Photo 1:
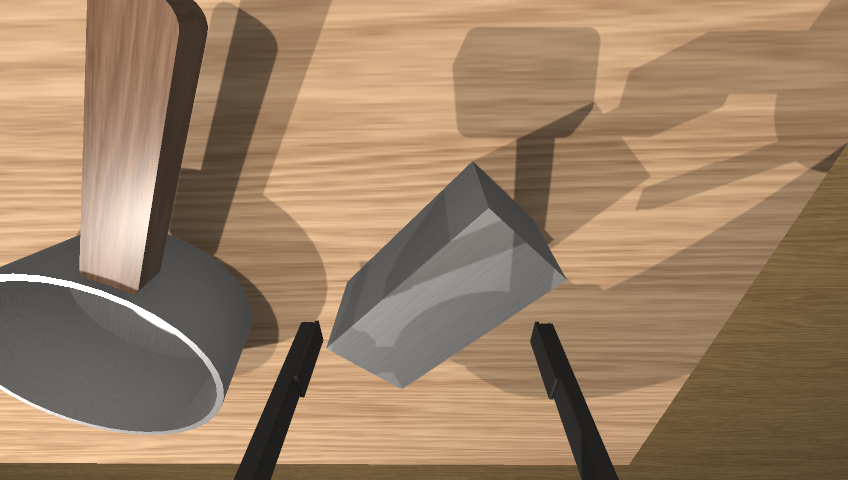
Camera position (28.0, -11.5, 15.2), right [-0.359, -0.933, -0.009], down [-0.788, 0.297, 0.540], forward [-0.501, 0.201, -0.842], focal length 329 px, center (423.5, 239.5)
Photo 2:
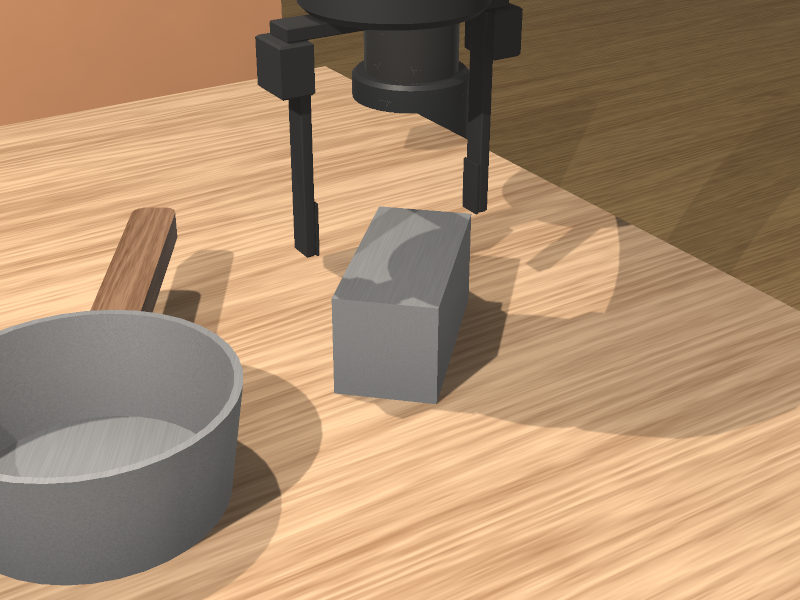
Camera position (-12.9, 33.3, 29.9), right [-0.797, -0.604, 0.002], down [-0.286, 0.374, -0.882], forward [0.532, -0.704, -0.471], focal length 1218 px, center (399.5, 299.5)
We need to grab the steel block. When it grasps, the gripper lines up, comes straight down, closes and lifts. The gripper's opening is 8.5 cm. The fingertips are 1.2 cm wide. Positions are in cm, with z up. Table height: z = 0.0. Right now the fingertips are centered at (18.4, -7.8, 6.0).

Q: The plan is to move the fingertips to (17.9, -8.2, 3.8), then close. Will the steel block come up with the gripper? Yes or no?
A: No
